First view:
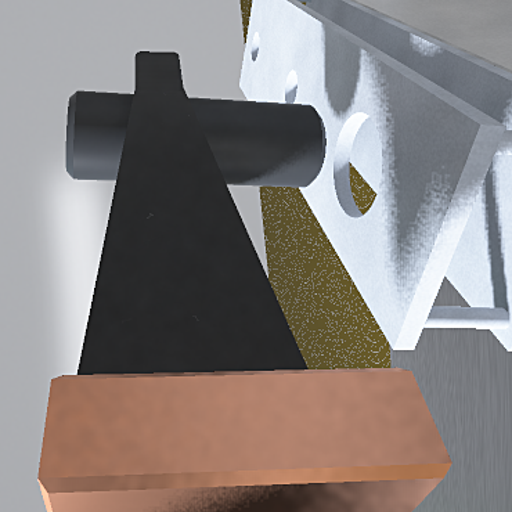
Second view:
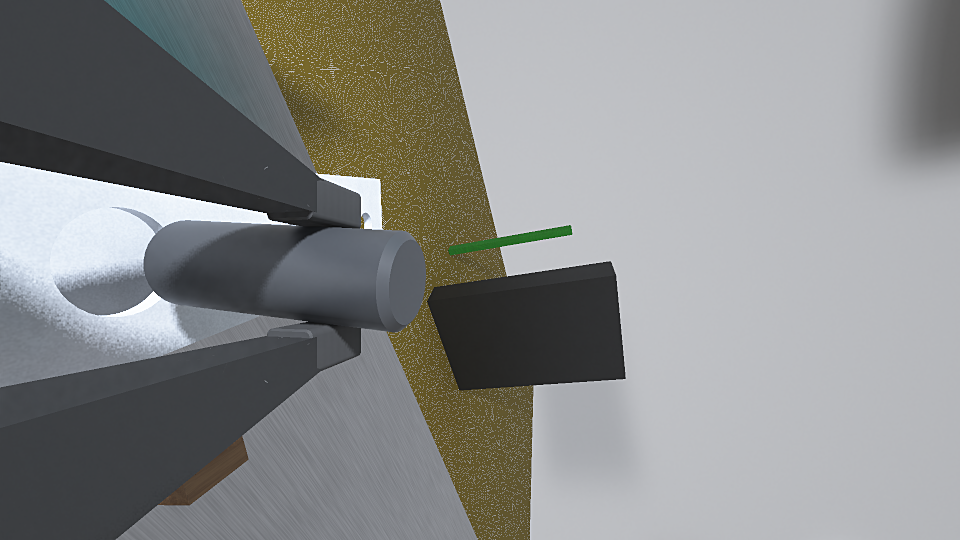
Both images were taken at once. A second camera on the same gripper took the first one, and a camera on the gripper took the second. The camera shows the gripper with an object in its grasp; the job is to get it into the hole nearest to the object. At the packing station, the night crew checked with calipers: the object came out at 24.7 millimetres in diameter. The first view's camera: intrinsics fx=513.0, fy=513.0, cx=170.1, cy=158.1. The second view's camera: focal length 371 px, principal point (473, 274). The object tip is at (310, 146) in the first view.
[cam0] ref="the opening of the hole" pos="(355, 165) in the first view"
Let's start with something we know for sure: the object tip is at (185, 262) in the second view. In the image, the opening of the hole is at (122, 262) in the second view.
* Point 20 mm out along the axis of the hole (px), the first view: (287, 161)
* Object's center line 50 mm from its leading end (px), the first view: (143, 138)
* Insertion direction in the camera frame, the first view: [0.99, 0.05, 0.10]
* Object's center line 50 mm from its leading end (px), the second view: (334, 275)
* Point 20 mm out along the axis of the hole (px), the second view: (181, 266)
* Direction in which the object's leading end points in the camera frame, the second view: [-0.96, -0.08, 0.26]
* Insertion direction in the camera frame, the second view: [-0.97, -0.06, 0.22]
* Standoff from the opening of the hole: 10.5 mm
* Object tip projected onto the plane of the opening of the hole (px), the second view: (157, 260)
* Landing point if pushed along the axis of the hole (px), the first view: (344, 148)
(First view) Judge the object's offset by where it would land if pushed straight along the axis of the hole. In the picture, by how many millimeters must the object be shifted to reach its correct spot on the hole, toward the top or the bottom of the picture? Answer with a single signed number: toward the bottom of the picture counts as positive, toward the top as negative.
+4.8 mm
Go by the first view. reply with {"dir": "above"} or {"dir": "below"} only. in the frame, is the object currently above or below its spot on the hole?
{"dir": "above"}
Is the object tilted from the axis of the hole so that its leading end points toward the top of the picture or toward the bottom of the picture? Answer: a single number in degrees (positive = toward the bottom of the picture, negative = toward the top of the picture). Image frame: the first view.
0
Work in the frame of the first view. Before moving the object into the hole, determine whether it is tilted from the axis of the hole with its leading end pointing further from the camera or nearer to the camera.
Further
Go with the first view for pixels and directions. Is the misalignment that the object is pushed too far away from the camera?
Yes
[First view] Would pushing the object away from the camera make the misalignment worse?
Yes
